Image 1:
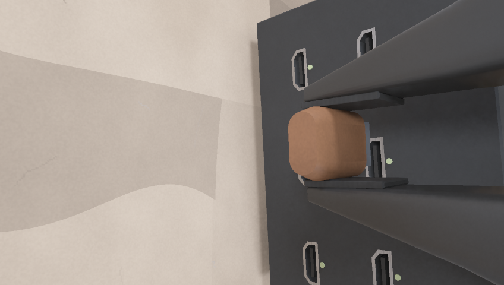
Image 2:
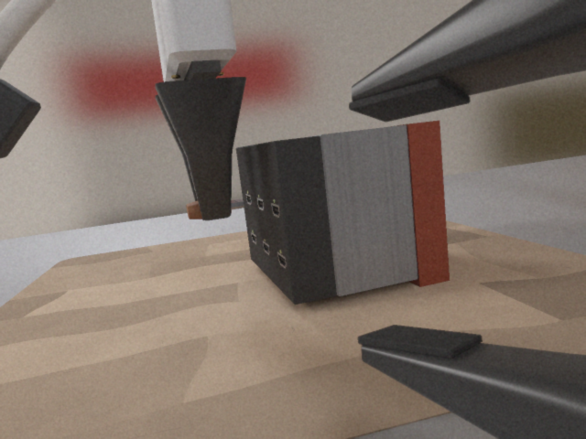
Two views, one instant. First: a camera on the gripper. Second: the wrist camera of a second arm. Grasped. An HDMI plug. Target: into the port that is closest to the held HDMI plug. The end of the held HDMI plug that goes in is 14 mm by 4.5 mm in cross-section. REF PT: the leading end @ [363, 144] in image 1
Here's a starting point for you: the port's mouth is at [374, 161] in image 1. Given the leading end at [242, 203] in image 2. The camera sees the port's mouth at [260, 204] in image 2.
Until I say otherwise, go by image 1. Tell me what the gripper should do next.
Shift the HDMI plug 5.9 mm toward the bottom of the picture and 1.2 mm away from the viewer. Then slide it straight in.
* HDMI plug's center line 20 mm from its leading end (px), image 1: [332, 143]
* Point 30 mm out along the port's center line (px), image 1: [329, 164]
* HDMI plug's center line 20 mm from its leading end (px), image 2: [211, 208]
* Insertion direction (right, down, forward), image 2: [0.95, -0.16, 0.27]
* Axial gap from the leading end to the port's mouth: 10.4 mm
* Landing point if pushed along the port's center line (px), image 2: [258, 201]
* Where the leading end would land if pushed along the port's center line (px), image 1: [377, 144]
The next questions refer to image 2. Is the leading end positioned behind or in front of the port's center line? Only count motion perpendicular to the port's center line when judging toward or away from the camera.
Behind
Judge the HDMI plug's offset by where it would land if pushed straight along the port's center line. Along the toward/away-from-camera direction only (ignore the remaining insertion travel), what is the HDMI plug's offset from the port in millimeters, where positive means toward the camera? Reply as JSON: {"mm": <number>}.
{"mm": -5.7}
